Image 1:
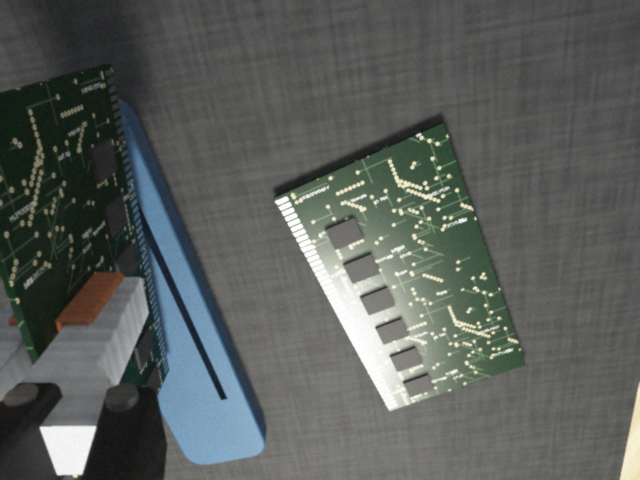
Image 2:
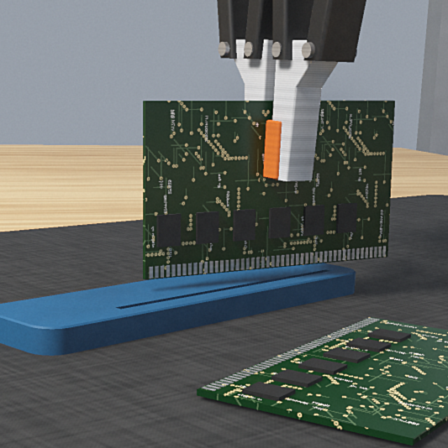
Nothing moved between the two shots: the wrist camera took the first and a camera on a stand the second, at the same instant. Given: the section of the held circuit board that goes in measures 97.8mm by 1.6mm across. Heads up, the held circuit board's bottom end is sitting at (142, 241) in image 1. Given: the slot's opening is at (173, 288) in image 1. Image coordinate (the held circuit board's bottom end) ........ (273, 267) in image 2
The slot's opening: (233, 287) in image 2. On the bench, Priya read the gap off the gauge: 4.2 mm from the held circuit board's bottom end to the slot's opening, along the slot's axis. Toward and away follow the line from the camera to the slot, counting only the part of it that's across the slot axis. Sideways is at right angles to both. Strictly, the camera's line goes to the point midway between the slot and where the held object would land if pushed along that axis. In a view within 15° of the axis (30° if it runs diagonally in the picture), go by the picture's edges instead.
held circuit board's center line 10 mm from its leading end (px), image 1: (129, 258)
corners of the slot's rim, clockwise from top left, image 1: (103, 147), (112, 144), (226, 395), (219, 396)
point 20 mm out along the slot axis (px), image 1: (154, 327)
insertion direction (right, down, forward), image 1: [-0.01, -0.45, 0.89]
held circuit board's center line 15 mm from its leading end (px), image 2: (274, 222)
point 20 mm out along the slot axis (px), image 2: (236, 224)
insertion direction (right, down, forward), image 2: [-0.03, 0.97, 0.24]
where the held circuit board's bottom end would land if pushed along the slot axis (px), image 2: (272, 279)
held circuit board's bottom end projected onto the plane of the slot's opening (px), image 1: (147, 235)
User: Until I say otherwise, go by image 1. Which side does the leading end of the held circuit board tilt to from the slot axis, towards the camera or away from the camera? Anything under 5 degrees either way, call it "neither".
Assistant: neither
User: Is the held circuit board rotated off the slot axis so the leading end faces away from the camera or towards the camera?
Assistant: towards
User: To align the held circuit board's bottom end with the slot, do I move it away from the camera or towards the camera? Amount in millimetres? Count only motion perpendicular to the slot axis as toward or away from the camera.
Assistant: 13.0 mm away
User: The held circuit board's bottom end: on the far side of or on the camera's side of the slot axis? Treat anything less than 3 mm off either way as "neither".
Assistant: camera's side
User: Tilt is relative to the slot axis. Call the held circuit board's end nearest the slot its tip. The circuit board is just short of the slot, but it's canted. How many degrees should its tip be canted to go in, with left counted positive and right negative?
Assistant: +2°
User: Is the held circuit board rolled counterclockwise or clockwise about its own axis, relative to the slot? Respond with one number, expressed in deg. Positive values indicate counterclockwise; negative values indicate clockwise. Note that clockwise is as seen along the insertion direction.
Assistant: -14
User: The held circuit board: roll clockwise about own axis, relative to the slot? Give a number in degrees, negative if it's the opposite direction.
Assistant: 14
